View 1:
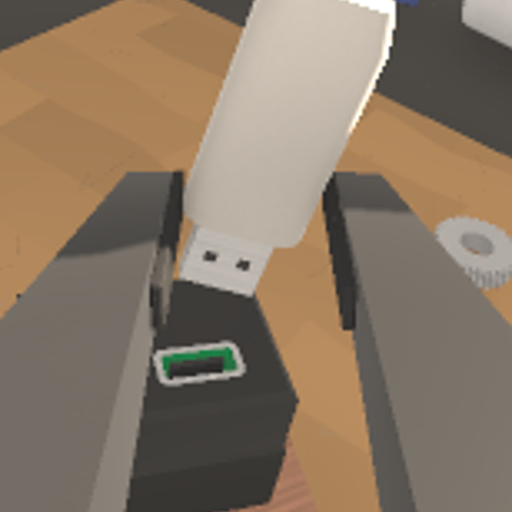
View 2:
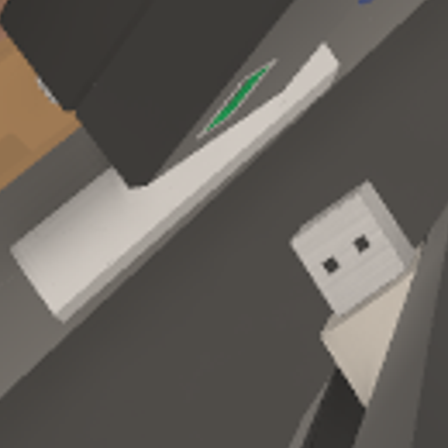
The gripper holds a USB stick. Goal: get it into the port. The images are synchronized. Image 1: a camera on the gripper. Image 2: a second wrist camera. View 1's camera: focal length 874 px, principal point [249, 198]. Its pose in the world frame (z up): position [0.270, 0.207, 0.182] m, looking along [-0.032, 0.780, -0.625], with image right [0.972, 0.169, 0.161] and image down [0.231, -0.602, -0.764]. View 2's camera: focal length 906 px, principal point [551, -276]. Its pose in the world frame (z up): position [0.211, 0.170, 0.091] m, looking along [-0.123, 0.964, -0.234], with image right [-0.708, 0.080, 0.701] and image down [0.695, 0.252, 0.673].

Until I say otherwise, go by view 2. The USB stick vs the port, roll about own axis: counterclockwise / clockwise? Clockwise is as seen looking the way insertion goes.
clockwise
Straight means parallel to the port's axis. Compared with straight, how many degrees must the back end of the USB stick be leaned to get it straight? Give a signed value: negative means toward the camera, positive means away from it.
-11°
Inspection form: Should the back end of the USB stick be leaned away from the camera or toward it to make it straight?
The back end should be leaned 11° toward the camera.
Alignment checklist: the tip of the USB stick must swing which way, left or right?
left
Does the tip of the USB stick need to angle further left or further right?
Further left
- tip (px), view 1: [215, 279]
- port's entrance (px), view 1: [199, 363]
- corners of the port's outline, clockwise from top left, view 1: [159, 355], [230, 347], [239, 370], [166, 380]
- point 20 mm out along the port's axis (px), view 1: [215, 281]
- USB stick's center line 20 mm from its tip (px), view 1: [258, 177]
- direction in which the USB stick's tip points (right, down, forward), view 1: [-0.33, 0.79, 0.51]
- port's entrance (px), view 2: [237, 98]
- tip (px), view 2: [329, 210]
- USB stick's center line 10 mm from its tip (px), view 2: [369, 273]
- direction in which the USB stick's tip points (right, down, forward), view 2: [-0.59, -0.80, 0.11]
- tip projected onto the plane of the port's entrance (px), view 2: [238, 97]
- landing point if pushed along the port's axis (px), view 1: [199, 362]
